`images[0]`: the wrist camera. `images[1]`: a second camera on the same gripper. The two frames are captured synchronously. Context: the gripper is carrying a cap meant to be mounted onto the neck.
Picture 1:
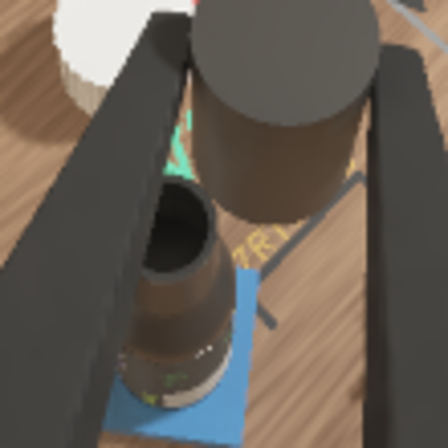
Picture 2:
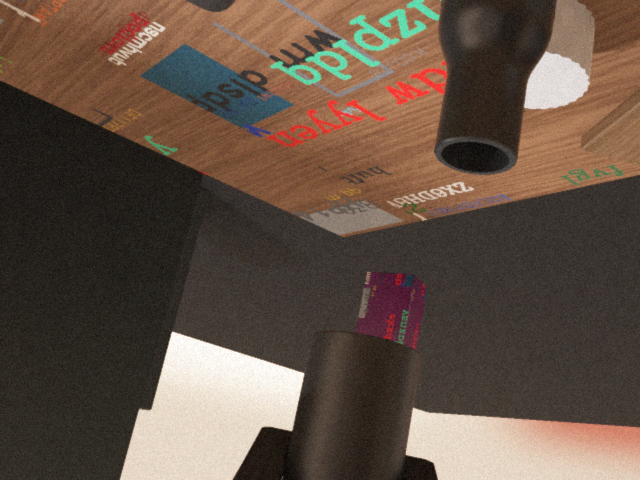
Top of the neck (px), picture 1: [165, 226]
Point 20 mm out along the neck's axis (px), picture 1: [163, 181]
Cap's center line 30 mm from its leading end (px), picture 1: [284, 39]
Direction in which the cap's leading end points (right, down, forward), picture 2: [0.20, -0.93, 0.31]
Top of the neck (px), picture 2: [474, 157]
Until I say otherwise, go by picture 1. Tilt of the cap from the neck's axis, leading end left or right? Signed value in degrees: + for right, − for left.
0.0
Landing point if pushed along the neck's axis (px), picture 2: [403, 142]
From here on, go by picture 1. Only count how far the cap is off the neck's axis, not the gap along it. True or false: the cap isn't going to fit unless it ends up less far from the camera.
False
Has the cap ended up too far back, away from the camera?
No
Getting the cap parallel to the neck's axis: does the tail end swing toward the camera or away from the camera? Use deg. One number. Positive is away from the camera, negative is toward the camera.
0.0
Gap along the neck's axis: 42.4 mm
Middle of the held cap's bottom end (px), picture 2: [366, 345]
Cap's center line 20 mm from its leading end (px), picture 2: [346, 455]
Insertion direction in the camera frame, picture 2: [0.20, -0.93, 0.31]
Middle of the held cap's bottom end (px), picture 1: [271, 144]
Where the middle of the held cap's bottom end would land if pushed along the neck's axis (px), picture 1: [257, 247]
